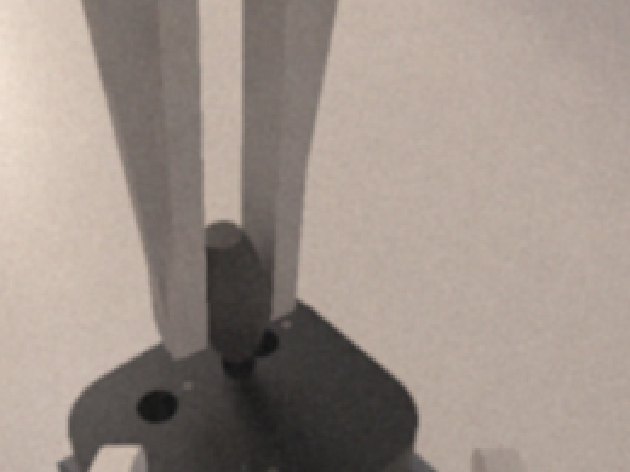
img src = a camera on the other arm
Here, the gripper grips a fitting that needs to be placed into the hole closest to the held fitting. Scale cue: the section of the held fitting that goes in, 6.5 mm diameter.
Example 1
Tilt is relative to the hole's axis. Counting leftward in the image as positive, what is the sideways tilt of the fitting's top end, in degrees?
3°
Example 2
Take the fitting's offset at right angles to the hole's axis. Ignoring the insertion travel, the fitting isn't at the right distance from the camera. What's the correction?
Move it farther from the camera.
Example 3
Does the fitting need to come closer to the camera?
No.
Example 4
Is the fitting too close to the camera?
Yes.
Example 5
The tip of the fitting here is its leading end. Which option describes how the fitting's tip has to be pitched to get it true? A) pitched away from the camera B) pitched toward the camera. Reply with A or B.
B
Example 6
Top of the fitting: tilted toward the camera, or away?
Toward
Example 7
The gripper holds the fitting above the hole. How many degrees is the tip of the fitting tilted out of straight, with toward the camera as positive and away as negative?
-2°
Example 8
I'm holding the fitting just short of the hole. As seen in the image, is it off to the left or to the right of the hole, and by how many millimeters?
To the left, 4 mm
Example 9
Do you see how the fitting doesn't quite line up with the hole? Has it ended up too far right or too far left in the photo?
It's ended up too far left.
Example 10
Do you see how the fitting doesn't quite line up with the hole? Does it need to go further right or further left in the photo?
It needs to go further right.
